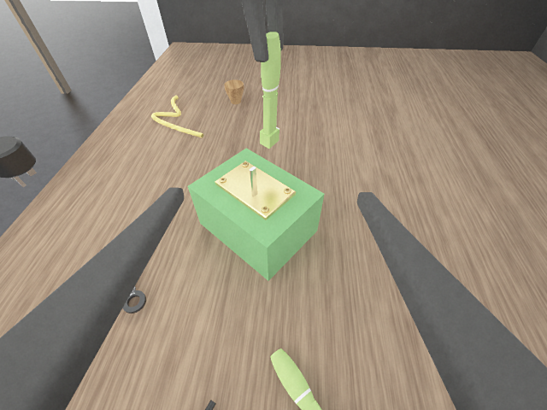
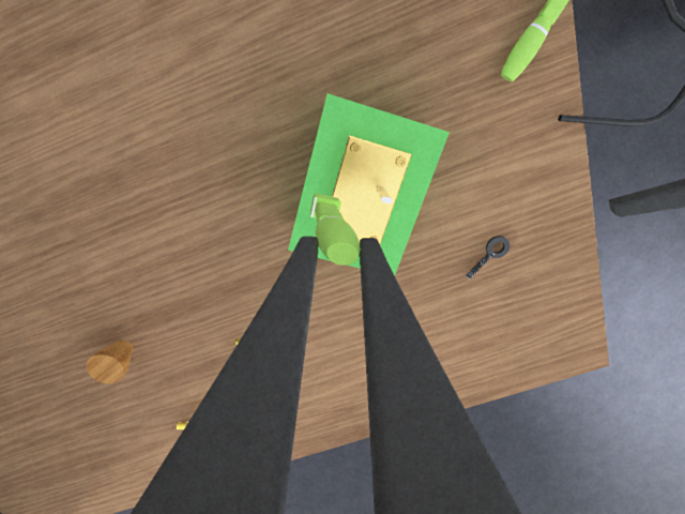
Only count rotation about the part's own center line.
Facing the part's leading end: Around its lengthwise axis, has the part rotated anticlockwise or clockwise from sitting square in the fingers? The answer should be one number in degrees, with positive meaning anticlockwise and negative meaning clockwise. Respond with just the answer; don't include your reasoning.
11.3
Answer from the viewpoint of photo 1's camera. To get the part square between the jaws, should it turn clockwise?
no
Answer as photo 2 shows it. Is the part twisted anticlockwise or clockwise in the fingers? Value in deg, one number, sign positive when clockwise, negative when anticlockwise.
11.3
